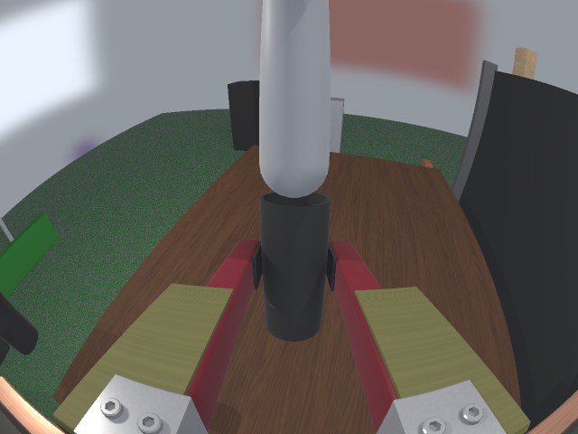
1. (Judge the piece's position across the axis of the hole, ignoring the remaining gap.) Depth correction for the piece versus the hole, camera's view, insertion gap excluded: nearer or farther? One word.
farther

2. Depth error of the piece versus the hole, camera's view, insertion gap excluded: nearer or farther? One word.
nearer

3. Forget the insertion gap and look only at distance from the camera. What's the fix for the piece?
Move it away from the camera.
